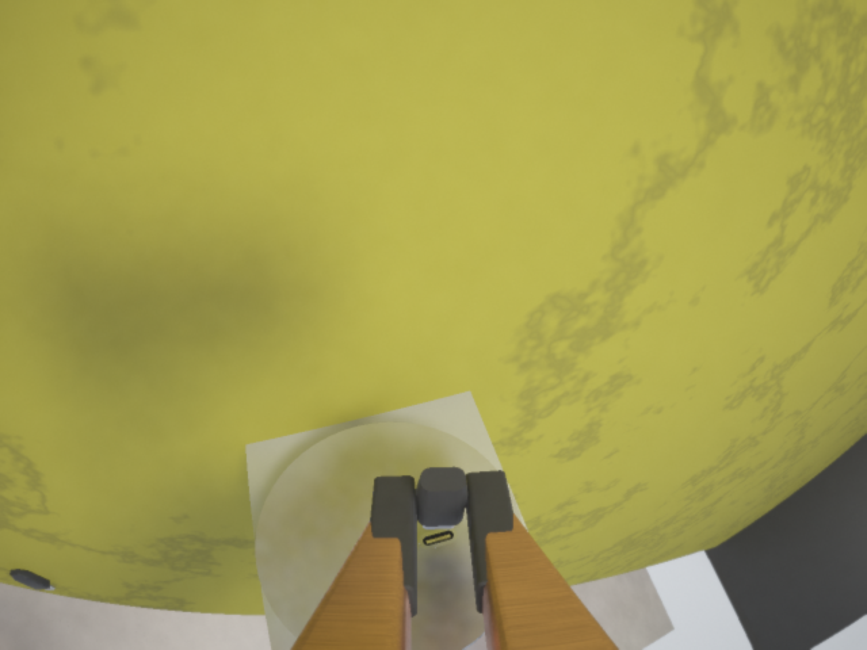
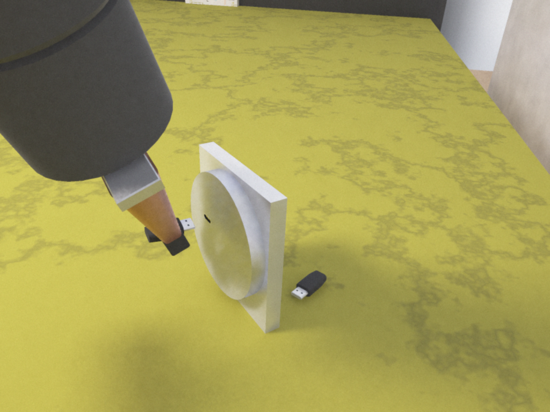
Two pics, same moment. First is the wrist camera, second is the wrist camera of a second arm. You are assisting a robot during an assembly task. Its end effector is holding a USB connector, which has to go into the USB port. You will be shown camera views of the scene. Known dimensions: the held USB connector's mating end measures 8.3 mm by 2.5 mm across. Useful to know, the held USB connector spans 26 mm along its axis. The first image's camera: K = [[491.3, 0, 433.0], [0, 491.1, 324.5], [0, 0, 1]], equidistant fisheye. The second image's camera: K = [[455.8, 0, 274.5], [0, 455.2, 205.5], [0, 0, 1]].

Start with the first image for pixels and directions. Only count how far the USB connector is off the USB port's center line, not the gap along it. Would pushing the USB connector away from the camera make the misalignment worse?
Yes
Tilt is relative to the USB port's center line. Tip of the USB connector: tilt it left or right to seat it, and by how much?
Right by 4°
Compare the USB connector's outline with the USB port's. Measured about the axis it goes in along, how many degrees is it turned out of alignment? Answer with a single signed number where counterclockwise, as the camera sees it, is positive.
-14 degrees
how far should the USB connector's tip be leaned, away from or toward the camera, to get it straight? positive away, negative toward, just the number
+2°
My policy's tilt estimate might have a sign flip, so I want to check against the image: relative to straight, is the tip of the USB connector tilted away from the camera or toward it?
The tip is tilted toward the camera.
